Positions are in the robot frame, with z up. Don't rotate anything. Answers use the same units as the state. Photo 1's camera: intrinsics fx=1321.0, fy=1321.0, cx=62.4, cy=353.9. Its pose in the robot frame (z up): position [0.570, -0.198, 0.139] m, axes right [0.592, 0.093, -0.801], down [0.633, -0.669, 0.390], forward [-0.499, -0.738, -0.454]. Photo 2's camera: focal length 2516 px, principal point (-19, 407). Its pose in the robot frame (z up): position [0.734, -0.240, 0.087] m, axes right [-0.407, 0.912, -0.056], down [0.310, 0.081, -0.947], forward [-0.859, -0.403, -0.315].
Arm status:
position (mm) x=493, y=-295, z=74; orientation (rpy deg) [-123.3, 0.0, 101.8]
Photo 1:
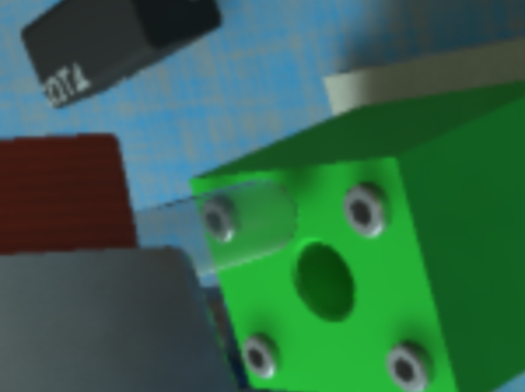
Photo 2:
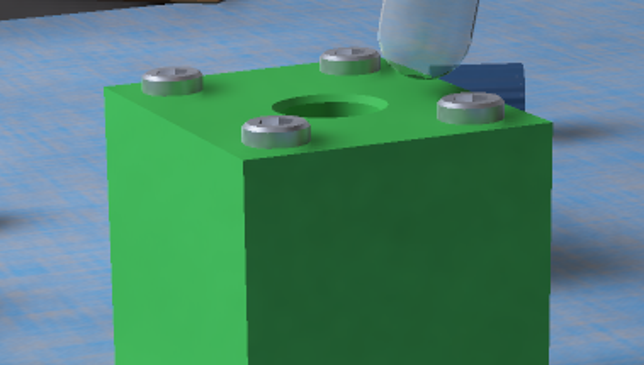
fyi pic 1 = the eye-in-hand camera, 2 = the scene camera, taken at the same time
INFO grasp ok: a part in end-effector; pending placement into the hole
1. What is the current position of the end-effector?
x=493, y=-295, z=74

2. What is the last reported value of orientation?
[-123.3, 0.0, 101.8]

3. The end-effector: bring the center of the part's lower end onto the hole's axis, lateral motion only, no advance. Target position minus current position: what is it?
x=7, y=-7, z=0
